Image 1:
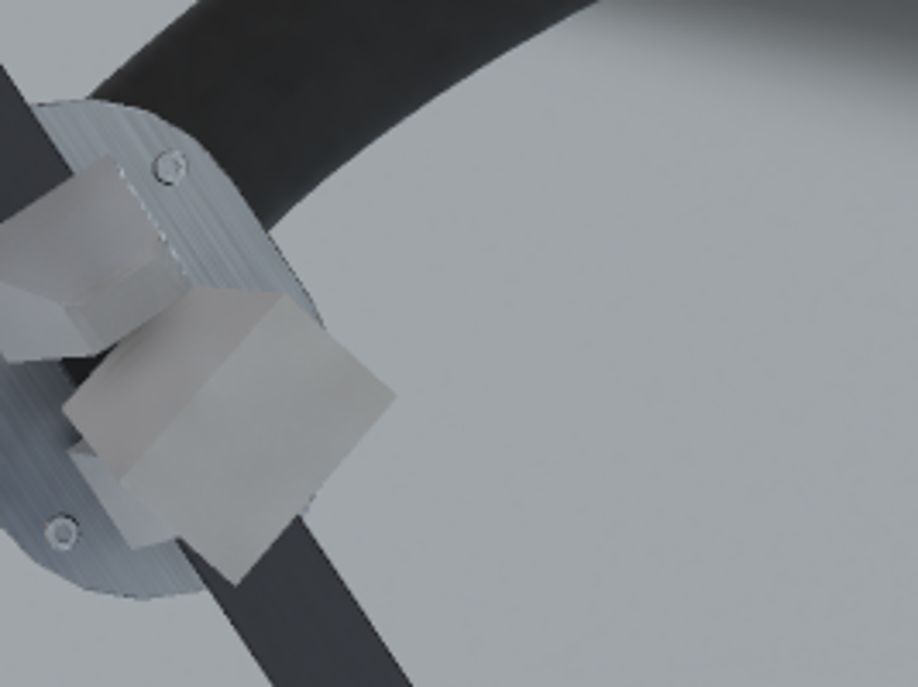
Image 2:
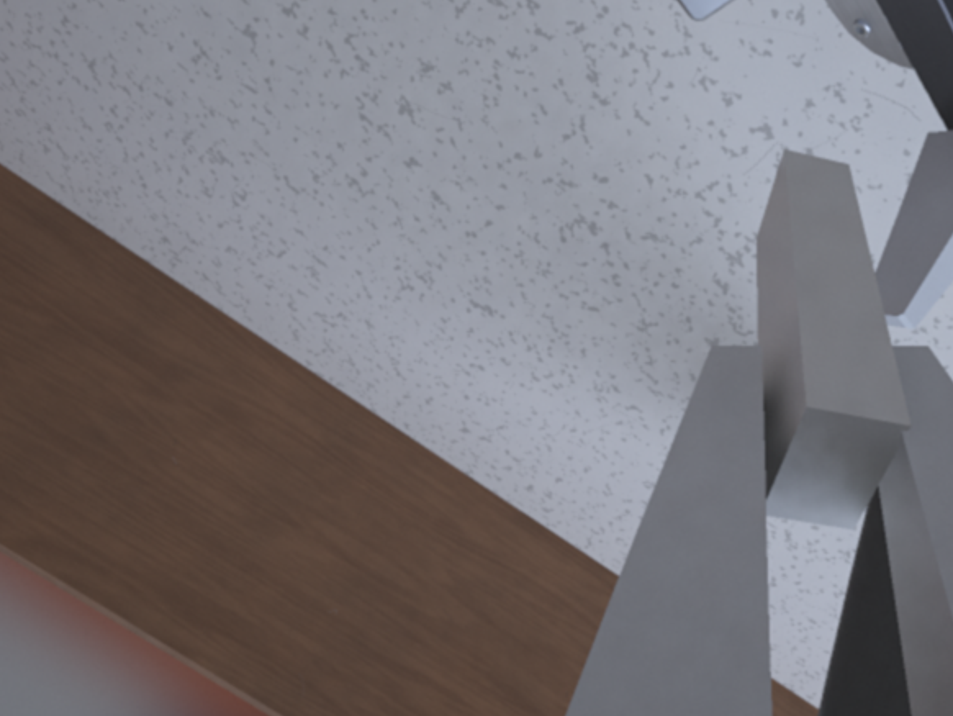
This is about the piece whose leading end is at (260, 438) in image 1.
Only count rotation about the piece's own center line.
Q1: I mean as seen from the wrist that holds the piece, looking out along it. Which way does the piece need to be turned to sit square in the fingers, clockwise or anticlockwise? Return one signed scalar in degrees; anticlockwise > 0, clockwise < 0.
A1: 14
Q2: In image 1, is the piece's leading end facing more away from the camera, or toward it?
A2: Toward
